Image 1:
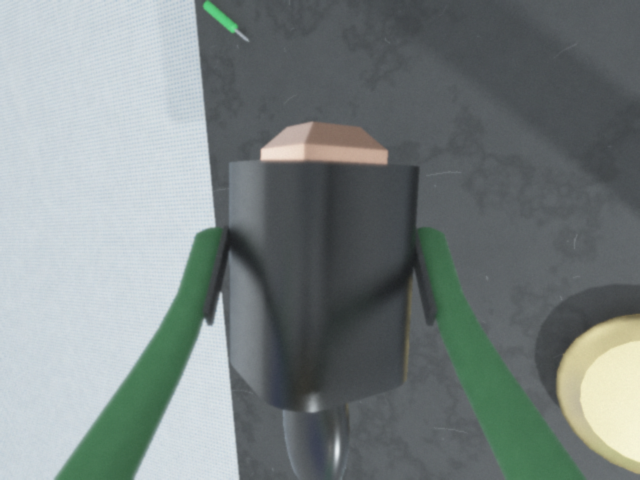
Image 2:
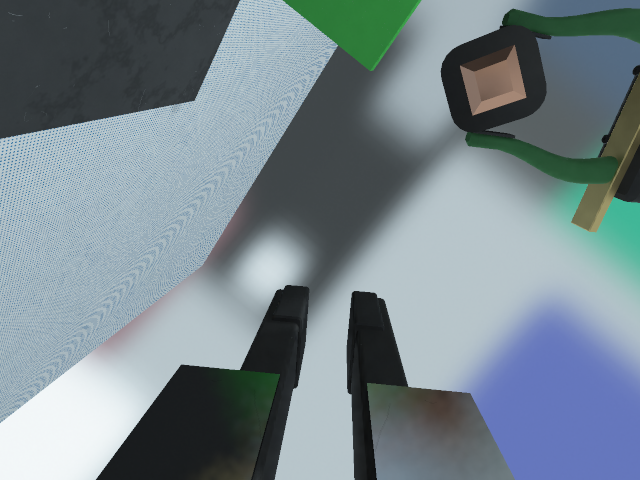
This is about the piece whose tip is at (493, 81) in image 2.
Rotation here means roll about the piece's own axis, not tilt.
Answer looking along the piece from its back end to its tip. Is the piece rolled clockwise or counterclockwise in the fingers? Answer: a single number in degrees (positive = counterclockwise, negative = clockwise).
-31
